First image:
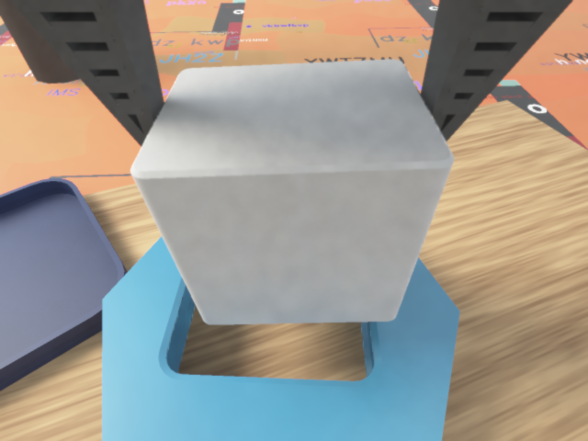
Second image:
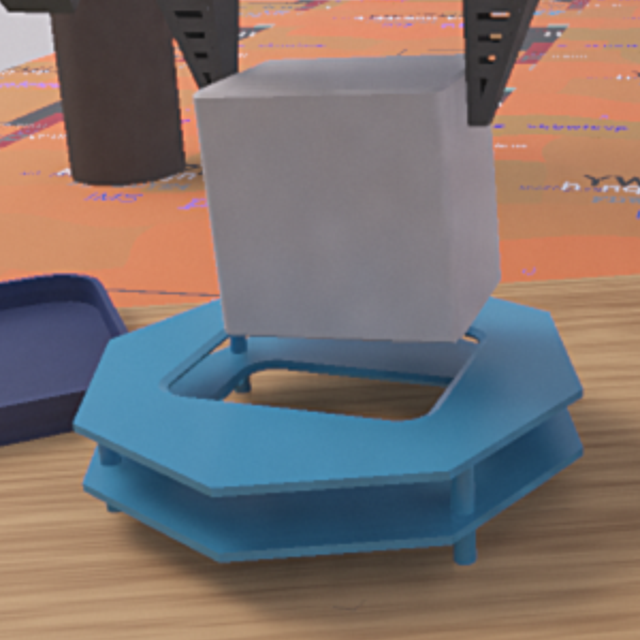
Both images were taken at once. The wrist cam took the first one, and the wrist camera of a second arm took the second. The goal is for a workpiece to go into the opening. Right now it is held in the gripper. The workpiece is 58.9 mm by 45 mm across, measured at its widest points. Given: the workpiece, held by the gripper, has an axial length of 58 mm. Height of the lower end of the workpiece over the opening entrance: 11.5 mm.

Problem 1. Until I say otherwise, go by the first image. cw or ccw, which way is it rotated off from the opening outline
ccw
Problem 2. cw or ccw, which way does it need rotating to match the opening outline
cw
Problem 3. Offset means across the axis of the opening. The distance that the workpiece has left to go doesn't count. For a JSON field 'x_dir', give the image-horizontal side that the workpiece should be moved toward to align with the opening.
left
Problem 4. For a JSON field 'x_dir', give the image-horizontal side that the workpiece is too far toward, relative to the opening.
right
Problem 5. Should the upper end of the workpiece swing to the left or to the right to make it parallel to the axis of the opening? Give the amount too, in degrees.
2° right
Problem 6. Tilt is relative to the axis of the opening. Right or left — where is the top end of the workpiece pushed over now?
It is pushed over to the left.
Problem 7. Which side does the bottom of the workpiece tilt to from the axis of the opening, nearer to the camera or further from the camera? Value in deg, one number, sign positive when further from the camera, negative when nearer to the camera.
-1
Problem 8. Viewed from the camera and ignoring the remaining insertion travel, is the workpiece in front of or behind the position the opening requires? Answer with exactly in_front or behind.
behind
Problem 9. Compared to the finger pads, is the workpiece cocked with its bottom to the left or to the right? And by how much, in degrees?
3° right
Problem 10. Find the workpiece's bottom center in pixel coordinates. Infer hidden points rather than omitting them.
[298, 263]
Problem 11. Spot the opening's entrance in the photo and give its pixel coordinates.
[274, 299]
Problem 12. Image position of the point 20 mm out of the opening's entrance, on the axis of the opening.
[271, 266]
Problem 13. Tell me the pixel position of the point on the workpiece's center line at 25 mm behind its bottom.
[295, 212]
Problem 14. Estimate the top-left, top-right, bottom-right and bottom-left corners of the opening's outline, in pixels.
[197, 240], [360, 244], [377, 380], [159, 372]
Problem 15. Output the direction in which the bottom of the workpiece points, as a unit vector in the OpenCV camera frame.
[0.04, 0.68, 0.73]
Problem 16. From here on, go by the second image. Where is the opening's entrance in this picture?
[328, 358]
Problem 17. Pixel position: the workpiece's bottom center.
[367, 306]
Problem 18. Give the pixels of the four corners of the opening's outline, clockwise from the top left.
[156, 389], [253, 309], [486, 330], [421, 419]
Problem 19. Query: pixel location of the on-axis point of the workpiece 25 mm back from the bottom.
[358, 209]
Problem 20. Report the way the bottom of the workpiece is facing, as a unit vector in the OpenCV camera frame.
[0.08, 0.95, 0.31]
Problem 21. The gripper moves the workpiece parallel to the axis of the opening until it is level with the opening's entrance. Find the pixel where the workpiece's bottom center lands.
[370, 349]
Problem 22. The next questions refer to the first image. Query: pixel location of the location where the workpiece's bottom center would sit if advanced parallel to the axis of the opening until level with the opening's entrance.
[297, 281]
